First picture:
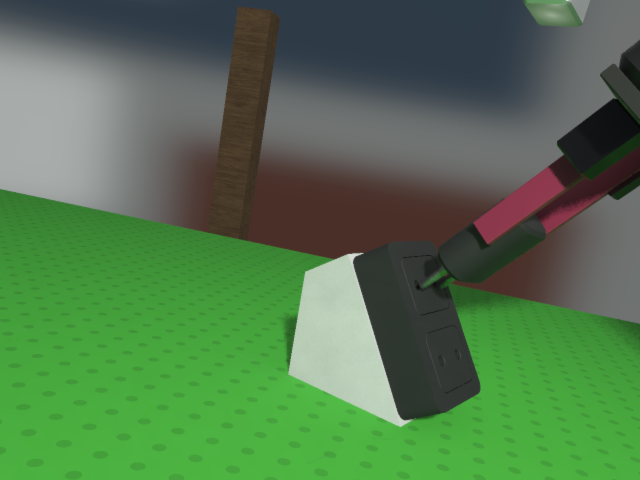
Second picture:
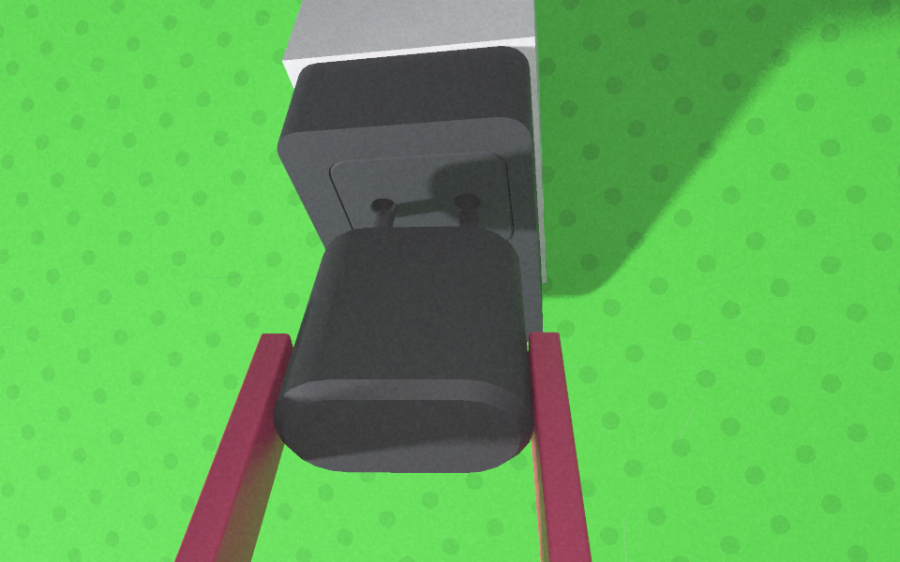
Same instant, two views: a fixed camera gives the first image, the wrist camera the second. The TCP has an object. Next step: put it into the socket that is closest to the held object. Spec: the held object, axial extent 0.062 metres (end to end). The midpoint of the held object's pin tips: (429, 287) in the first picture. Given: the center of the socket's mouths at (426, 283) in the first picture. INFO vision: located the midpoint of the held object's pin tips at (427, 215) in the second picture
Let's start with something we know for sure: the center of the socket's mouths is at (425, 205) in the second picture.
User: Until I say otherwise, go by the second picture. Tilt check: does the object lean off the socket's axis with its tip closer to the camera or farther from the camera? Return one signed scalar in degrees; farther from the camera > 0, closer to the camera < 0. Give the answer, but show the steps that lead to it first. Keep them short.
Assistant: If it were straight, the object would be seen about 50° from end-on
It's seen about 33° from end-on
Its rear end leans 50 - 33 = 17° closer to the camera, so its tip points farther from the camera
Final answer: 17

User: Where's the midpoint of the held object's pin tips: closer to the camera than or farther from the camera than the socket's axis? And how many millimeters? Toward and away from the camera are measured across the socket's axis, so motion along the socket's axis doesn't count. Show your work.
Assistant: The second picture: tip at (427, 215), socket at (425, 205)
The first picture: tip at (429, 287), socket at (426, 283)
Let g be the gap along the axis, d the offset away from the second picture's camera, and s the offset to the right in the second picture
s ≈ 0.6 mm
In the second picture it looks 2.1 mm out along the axis: 0.75 g + 0.66 d = 2.1
In the first picture it looks 2.2 mm across the axis (down is positive): 0.95 d + 0.32 s = 2.2
Solving: g = 0.9 mm, d = 2.1 mm
Final answer: 2.1 mm farther

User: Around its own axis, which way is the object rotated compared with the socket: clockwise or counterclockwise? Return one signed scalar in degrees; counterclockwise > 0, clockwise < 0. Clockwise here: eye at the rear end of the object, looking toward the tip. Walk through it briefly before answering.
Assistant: Across its tip, its midline runs from (376, 216) to (478, 214)
Matched to the socket, that would run from (377, 220) to (477, 210)
So it's rolled about 6° clockwise
Final answer: -6

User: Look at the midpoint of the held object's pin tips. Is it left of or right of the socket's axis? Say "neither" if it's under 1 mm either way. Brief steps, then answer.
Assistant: Tip at (427, 215), socket at (425, 205)
Gap along the axis ≈ 1.0 mm
Pushed straight in, it lands at (427, 212)
Its miss has a component of 2.6 px right
Scale that way ≈ 4.42 px/mm
Offset = 2.6 / 4.42 = 0.6 mm
Final answer: neither

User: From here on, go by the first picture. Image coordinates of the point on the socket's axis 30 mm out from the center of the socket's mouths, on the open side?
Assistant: (477, 266)

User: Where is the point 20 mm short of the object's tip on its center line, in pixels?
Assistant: (459, 265)

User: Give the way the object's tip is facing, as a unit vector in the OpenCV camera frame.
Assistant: [-0.68, 0.57, 0.46]

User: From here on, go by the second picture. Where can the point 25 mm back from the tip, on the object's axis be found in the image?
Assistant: (419, 284)

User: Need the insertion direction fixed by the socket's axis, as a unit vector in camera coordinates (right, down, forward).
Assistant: [0.06, -0.82, 0.57]

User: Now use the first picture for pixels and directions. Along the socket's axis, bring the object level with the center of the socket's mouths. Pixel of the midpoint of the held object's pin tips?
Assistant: (427, 287)

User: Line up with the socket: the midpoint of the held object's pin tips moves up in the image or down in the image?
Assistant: Up

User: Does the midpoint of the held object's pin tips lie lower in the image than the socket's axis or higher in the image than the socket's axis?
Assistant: Lower
